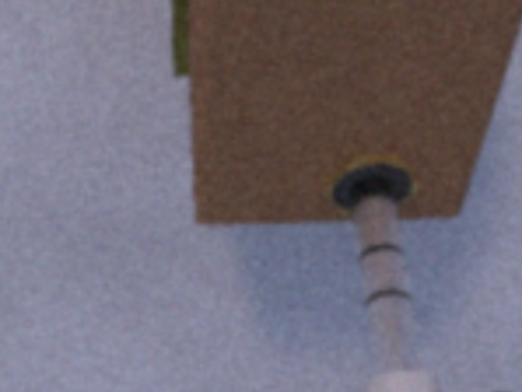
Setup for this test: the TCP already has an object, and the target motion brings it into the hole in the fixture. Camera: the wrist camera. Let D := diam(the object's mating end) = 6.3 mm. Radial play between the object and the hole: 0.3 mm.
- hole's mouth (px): x=372, y=189
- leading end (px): x=373, y=205
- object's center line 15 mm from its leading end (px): x=386, y=292
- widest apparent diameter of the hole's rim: 47 px
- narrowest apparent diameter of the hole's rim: 28 px
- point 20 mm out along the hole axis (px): x=392, y=305
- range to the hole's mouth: 14.9 cm
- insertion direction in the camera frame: [-0.06, -0.77, 0.64]
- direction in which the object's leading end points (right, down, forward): [-0.04, -0.77, 0.63]
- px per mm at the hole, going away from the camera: 4.1
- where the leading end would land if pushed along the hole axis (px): x=371, y=196
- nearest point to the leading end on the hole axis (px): x=374, y=199
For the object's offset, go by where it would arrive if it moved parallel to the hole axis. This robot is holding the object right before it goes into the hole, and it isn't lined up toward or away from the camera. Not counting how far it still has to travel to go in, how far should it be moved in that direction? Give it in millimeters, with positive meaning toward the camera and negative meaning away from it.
+1.5 mm
